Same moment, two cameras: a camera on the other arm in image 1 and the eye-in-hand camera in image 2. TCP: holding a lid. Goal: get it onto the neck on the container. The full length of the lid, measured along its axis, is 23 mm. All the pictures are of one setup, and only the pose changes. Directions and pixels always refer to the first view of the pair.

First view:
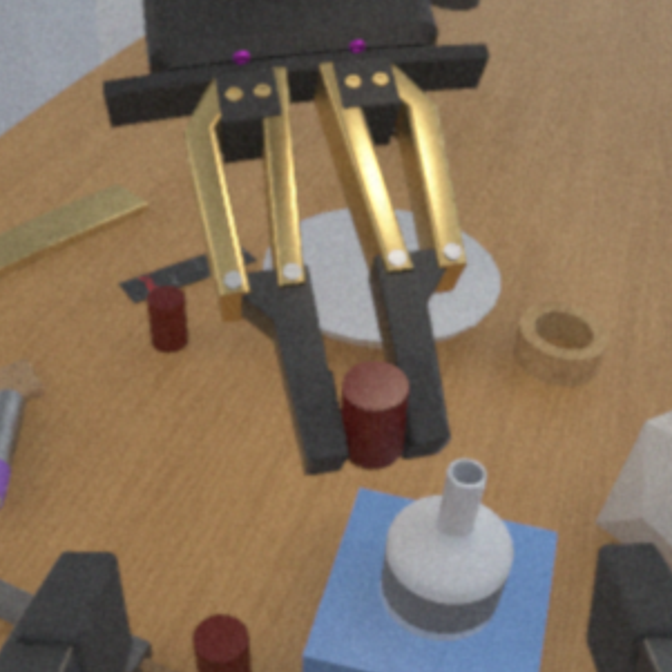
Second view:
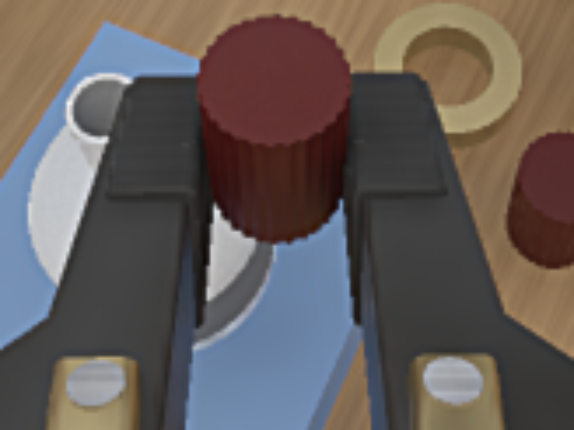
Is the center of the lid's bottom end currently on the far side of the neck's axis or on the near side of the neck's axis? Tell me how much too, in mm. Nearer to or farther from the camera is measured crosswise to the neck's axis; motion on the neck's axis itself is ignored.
2.3 mm to the far side
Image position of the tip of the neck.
(467, 472)
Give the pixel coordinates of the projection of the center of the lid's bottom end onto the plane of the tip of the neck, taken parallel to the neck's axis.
(371, 450)
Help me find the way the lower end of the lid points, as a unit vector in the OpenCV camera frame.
[-0.01, 0.63, 0.77]
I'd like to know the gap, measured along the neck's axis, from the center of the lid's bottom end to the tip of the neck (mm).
1.8

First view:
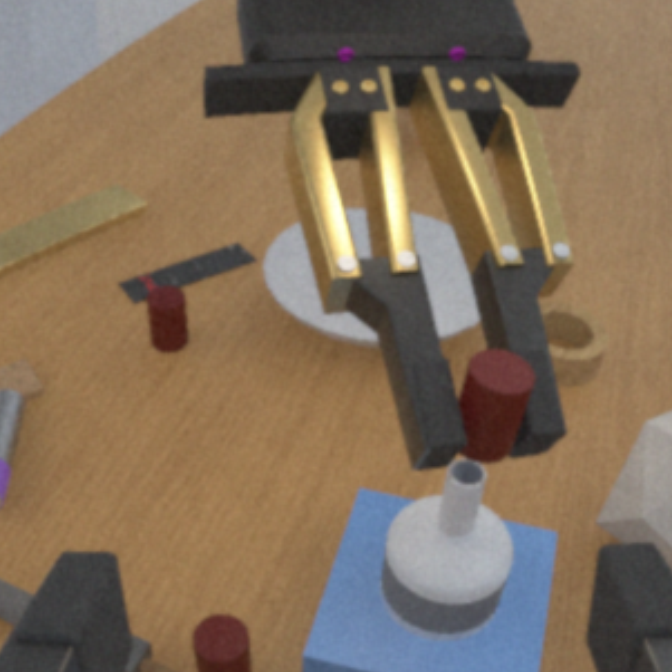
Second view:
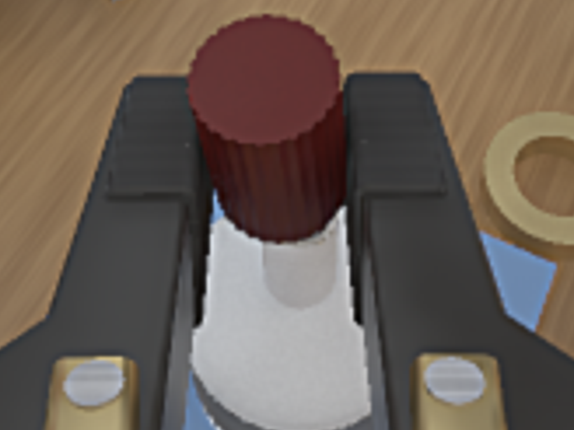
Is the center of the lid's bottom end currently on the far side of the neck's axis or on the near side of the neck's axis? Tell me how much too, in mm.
2.0 mm to the far side
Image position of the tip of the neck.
(467, 472)
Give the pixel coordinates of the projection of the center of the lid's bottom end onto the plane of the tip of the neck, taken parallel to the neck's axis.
(473, 468)
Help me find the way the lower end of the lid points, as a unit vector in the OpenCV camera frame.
[-0.12, 0.71, 0.70]
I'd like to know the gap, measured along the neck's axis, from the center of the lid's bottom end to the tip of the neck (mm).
10.1

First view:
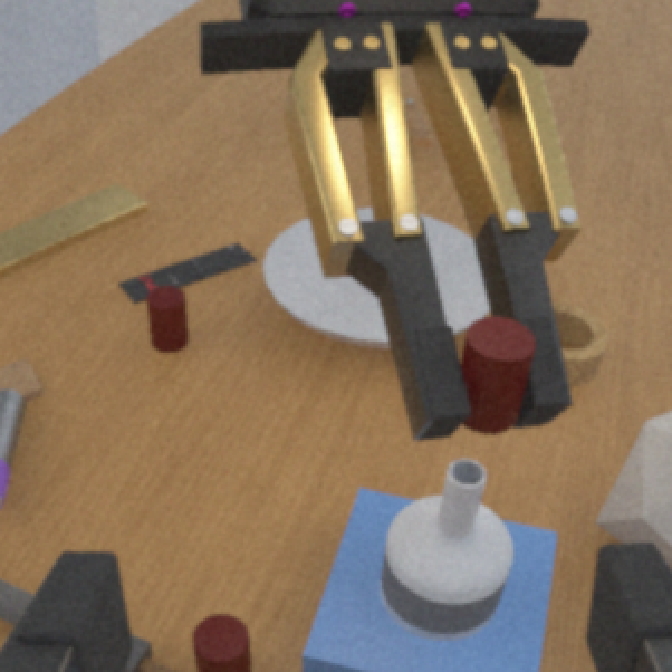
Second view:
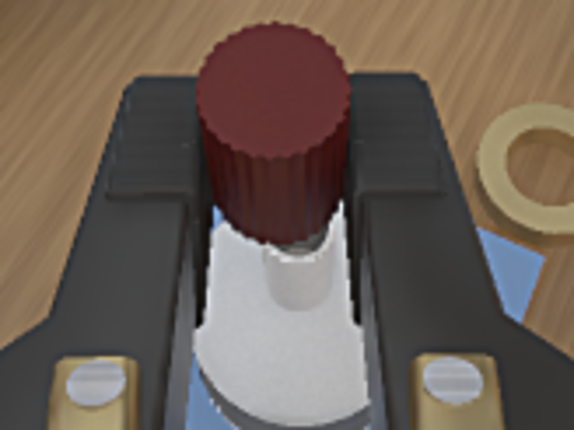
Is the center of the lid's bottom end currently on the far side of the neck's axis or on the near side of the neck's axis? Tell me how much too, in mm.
2.9 mm to the far side
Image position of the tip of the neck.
(467, 472)
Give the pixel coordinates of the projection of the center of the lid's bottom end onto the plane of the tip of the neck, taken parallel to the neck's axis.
(472, 465)
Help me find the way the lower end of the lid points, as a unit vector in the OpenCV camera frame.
[-0.06, 0.70, 0.71]
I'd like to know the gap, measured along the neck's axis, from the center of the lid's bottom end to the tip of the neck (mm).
19.3

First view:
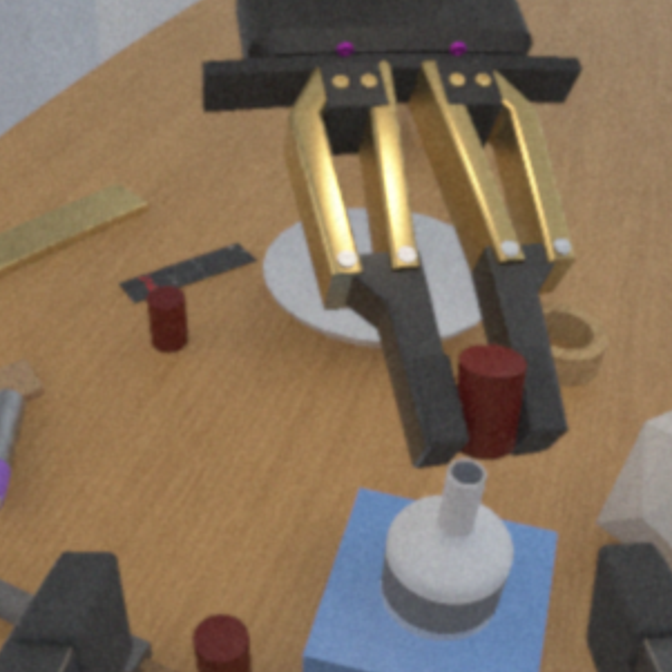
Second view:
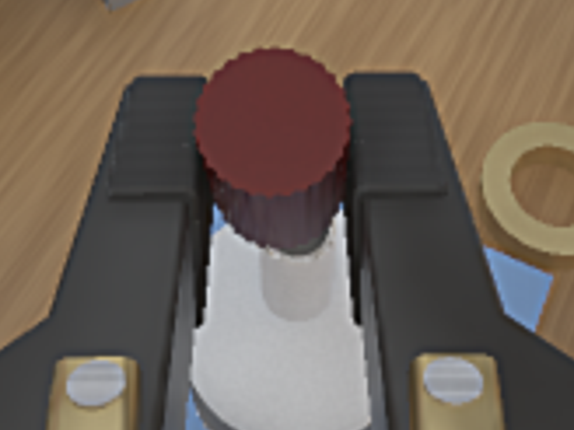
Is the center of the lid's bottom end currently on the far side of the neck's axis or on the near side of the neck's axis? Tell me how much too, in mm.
0.7 mm to the far side
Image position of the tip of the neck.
(467, 472)
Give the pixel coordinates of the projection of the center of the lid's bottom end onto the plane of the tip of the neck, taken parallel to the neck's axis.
(475, 472)
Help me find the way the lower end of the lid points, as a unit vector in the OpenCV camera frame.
[-0.03, 0.83, 0.56]
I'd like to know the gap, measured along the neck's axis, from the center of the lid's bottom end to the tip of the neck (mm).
11.2
